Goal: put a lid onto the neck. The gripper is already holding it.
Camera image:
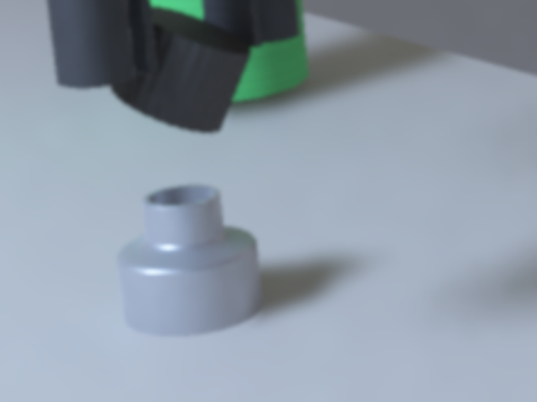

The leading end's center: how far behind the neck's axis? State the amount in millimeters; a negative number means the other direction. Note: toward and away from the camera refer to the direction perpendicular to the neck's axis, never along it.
-47.3
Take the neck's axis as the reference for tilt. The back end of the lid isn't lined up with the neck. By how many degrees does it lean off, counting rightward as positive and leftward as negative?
+27°
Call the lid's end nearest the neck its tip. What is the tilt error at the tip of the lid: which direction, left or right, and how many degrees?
Left, 27°
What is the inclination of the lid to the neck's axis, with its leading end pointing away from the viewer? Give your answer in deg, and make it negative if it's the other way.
4
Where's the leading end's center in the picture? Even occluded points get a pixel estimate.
(166, 107)
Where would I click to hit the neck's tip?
(180, 195)
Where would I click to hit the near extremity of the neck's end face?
(182, 206)
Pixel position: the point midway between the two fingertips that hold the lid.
(183, 57)
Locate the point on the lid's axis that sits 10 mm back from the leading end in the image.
(183, 62)
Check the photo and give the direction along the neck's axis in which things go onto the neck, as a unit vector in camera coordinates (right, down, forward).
[0.09, 0.97, 0.22]
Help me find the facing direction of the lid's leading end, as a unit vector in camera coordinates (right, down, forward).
[-0.37, 0.90, 0.22]
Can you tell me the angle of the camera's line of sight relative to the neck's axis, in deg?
74
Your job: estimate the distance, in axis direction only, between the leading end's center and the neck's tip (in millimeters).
32.3
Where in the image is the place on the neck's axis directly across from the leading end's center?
(165, 60)
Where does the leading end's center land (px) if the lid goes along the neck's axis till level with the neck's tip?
(183, 260)
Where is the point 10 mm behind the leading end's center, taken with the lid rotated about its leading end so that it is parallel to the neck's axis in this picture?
(160, 58)
